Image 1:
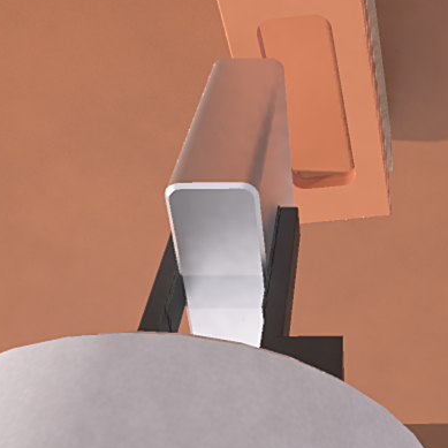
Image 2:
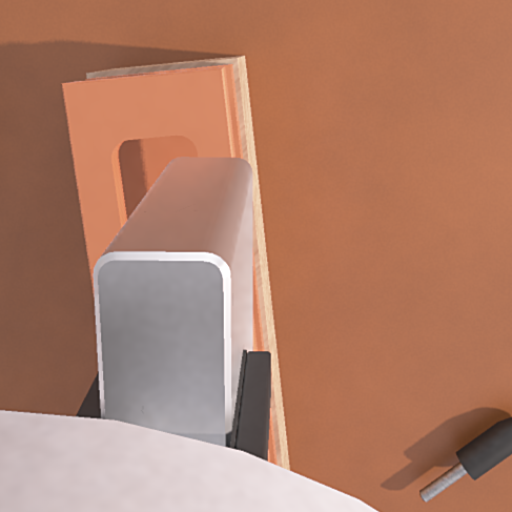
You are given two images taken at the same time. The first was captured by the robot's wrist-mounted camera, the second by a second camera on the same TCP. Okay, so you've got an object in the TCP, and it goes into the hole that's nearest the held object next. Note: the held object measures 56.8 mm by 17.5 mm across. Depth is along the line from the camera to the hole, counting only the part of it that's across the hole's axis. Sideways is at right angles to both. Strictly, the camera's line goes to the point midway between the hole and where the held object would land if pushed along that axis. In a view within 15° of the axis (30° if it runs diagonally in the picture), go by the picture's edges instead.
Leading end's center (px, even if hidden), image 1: (257, 152)
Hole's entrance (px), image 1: (309, 108)
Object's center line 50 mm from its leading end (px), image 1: (227, 290)
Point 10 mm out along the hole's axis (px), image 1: (307, 129)
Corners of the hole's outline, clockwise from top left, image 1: (253, 20), (329, 12), (357, 184), (292, 190)
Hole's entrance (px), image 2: (168, 260)
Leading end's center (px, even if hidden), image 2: (211, 287)
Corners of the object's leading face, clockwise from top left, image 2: (170, 159), (249, 160), (249, 404), (177, 403)
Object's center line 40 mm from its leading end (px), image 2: (180, 400)
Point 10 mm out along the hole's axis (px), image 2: (159, 274)
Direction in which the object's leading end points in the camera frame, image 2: [0.00, -0.21, 0.98]
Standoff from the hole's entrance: 19 mm
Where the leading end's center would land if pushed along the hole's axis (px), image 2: (221, 257)
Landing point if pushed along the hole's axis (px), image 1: (265, 111)
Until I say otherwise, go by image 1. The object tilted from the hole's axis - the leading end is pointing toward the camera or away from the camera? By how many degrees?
Away, 4 degrees
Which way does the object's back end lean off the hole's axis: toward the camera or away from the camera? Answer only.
Toward
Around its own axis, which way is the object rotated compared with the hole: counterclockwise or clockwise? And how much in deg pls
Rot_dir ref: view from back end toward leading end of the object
Clockwise, 6 degrees
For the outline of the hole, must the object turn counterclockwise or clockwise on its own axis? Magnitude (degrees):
Counterclockwise, 6 degrees
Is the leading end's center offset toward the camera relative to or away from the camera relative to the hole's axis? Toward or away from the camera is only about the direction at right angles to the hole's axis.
Away
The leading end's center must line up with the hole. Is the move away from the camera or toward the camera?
Toward
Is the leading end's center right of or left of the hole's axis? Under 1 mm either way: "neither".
Left
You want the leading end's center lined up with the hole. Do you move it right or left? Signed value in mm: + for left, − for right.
-12
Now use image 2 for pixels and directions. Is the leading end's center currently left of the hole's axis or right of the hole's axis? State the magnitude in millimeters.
Right, 11 mm
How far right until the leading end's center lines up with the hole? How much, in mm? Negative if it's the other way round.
-11
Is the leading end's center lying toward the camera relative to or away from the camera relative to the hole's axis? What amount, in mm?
Toward, 6 mm
